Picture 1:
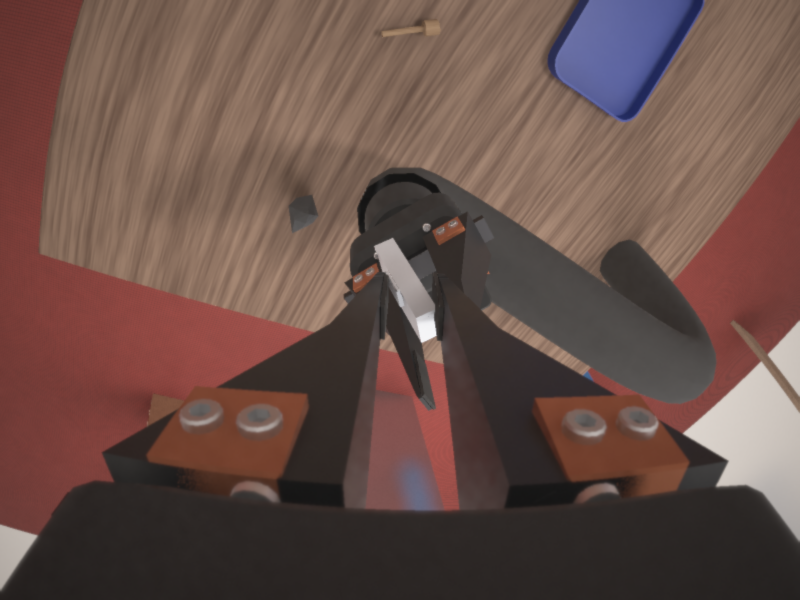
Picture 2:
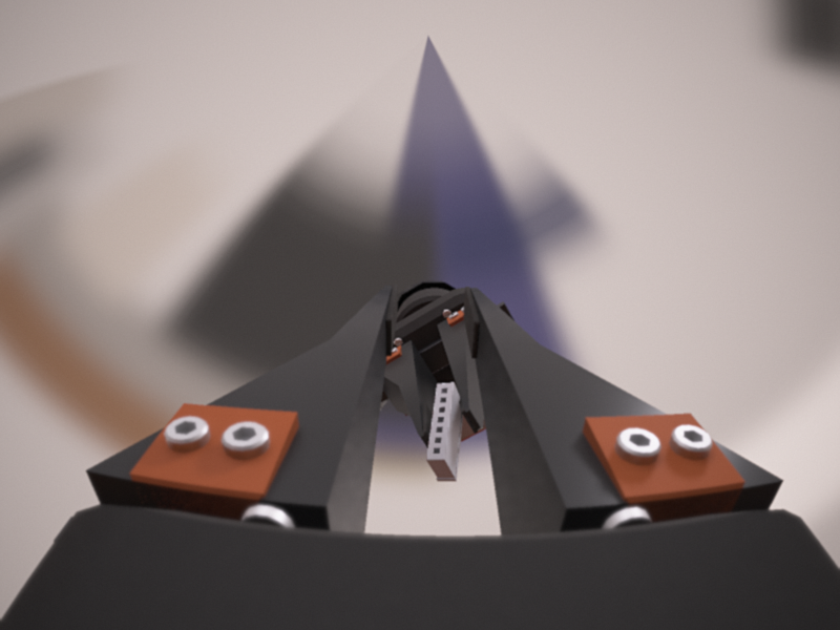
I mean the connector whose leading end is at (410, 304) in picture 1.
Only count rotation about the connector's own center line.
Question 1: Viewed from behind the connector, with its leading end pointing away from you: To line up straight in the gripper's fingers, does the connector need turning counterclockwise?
no

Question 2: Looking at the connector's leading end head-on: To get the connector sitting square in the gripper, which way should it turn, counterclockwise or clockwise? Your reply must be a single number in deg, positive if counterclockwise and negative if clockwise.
+26

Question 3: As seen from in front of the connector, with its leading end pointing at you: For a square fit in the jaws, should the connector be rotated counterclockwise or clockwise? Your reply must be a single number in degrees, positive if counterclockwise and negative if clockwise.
+26

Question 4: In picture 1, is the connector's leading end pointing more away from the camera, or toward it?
away
